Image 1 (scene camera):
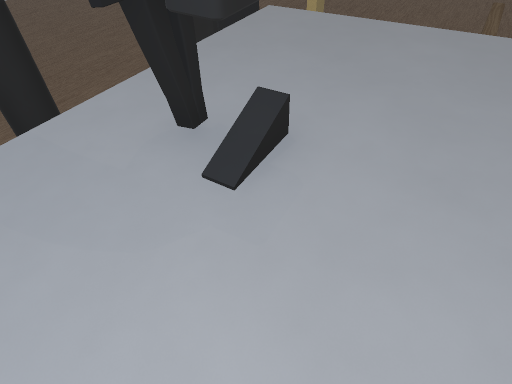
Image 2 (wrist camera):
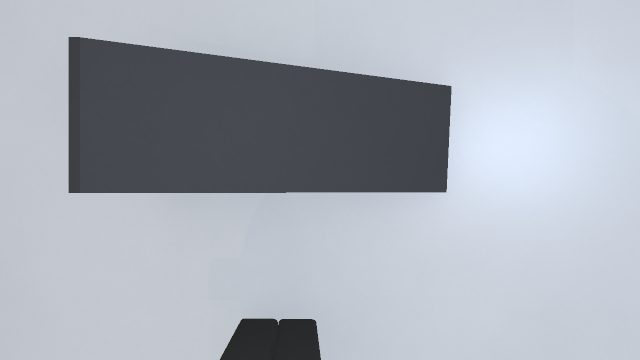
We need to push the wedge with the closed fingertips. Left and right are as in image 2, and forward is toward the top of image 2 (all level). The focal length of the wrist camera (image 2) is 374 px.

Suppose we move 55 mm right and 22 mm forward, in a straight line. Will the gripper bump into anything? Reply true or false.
false

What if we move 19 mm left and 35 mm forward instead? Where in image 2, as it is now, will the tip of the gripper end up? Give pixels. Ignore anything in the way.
[197, 211]
